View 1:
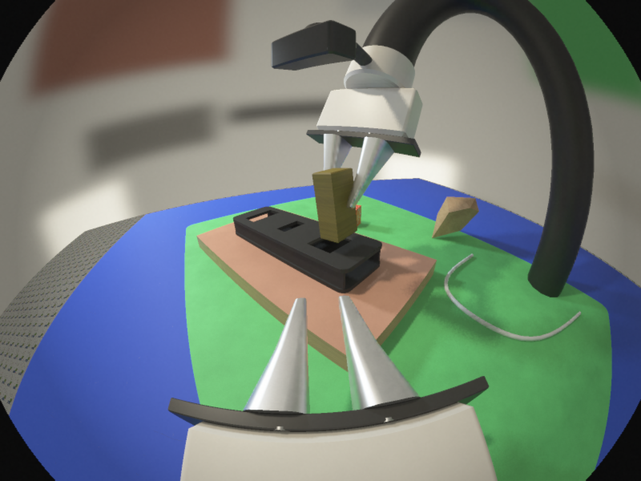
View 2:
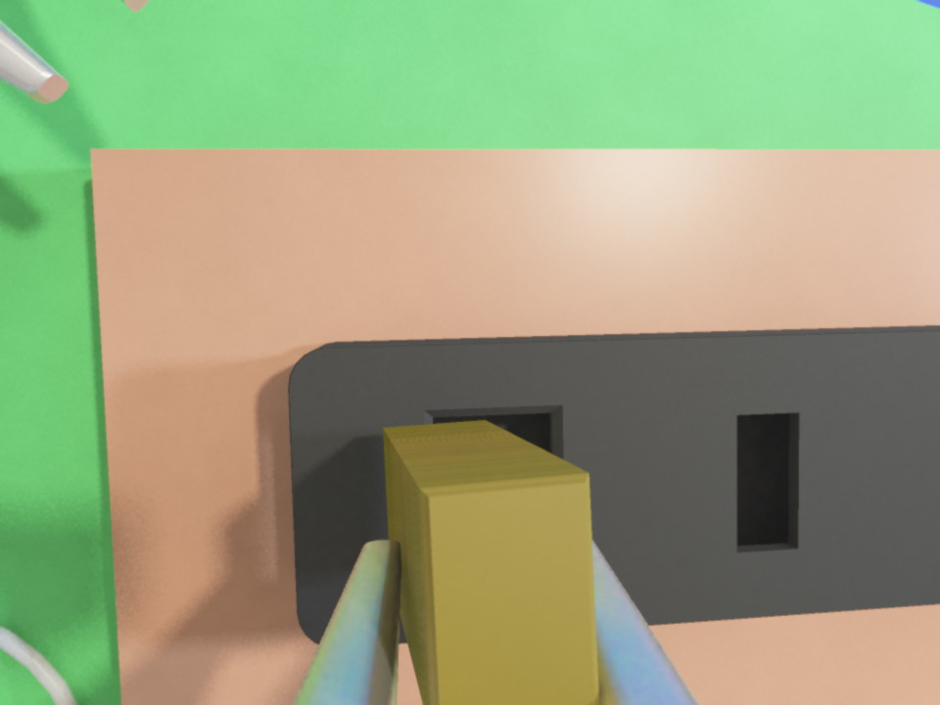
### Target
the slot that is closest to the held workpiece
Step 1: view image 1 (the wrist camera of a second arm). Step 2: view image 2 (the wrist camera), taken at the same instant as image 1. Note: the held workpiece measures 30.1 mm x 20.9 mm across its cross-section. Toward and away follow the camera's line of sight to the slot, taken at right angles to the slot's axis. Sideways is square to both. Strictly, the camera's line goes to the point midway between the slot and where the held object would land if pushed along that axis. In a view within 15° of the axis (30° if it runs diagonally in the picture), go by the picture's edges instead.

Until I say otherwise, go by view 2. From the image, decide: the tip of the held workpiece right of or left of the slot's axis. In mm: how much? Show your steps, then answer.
Tip at [437, 496], slot at [495, 496]
Gap along the axis ≈ 12.2 mm
Pushed straight in, it lands at [434, 482]
Its miss has a component of 51.8 px left
Scale that way ≈ 4.51 px/mm
Offset = 51.8 / 4.51 = 11.5 mm
Answer: 11.5 mm left

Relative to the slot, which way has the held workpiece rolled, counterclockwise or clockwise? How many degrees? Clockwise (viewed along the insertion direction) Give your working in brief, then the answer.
Across its tip, its midline runs from [391, 500] to [482, 492]
Matched to the slot, that would run from [391, 499] to [483, 493]
So it's rolled about 1° counterclockwise
Answer: 1° counterclockwise

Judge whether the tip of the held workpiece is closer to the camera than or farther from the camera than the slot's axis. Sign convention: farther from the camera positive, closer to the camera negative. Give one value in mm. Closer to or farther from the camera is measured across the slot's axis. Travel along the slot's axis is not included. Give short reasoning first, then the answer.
View 2: tip at [437, 496], slot at [495, 496]
View 1: tip at [339, 235], slot at [331, 241]
Let g be the gap along the axis, d the offset away from view 2's camera, and s the offset to the right in view 2
s ≈ -11.5 mm
In view 2 it looks -5.8 mm out along the axis: 0.3 g + 0.95 d + 0.12 s = -5.8
In view 1 it looks 5.5 mm out along the axis: 0.9 g + 0.42 d + 0.16 s = 5.5
Solving: g = 12.1 mm, d = -8.5 mm
Answer: -8.5

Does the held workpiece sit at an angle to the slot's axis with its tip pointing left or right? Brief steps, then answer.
Tip at [437, 496]
50 mm back along its center line: [492, 576]
If it were straight, that would be at [461, 595]
The difference has a component of 36.2 px right
At about 7.5 px/mm, that's 36.2 / 7.5 = 4.8 mm
Its back end leans asin(4.8 / 50) = 6° that way, so its tip points left
Answer: left
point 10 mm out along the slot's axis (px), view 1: [331, 232]
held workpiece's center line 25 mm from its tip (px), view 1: [336, 210]
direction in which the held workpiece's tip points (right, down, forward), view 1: [0.12, 0.90, 0.41]
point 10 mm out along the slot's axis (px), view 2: [502, 509]
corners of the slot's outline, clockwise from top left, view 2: [433, 418], [554, 414], [556, 572], [437, 579]
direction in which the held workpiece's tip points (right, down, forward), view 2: [-0.19, -0.01, 0.98]
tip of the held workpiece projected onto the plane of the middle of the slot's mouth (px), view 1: [339, 246]

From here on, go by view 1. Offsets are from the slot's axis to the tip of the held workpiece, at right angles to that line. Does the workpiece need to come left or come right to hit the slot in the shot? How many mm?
Left, 7.9 mm

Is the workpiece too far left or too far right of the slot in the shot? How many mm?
Right, 7.9 mm
